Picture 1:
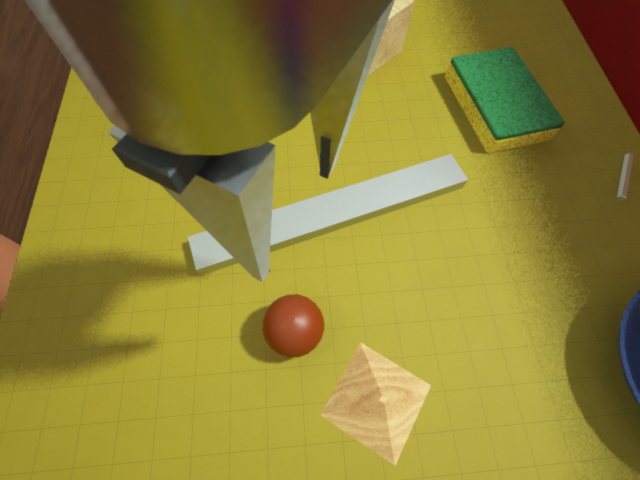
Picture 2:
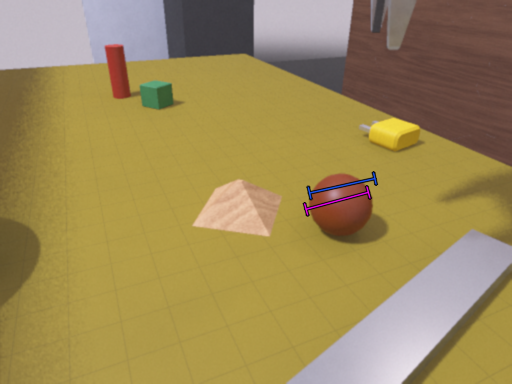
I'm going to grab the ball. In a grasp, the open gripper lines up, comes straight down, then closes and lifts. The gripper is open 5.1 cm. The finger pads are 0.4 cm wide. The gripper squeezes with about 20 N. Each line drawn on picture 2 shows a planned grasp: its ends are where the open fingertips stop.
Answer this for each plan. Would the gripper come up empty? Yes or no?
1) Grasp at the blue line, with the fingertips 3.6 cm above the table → Yes
